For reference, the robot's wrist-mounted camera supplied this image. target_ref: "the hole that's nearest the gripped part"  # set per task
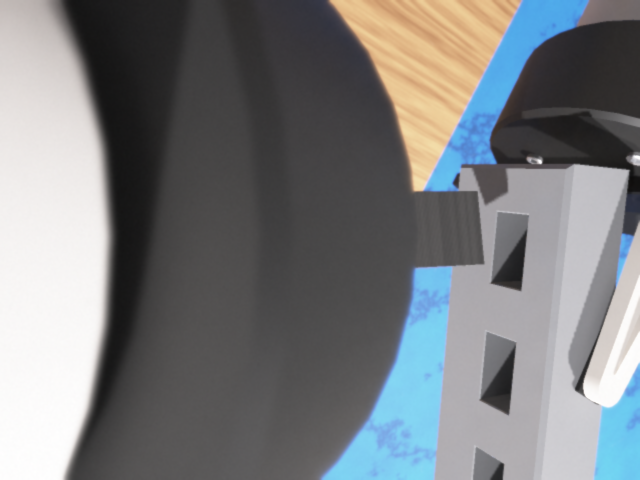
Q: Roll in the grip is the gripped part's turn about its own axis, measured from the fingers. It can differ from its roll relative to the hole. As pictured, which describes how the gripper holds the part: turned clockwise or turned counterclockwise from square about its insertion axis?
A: It's held turned counterclockwise from square.
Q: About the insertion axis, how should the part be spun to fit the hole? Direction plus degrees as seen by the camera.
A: CW 13.2°
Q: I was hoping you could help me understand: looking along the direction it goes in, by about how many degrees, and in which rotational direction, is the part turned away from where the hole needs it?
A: 13.2° counterclockwise
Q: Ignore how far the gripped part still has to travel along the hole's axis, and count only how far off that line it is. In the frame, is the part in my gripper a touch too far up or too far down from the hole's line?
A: up
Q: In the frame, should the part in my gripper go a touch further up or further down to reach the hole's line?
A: down
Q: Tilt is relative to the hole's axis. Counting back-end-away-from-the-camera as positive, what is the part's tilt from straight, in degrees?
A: 10.9 degrees
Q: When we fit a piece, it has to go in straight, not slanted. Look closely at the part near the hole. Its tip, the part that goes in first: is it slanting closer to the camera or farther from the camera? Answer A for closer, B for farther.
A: A
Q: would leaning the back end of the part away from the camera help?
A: no
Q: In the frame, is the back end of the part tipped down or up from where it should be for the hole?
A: down
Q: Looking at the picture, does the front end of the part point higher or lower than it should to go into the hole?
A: higher
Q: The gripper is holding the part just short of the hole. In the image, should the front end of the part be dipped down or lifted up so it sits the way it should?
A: down
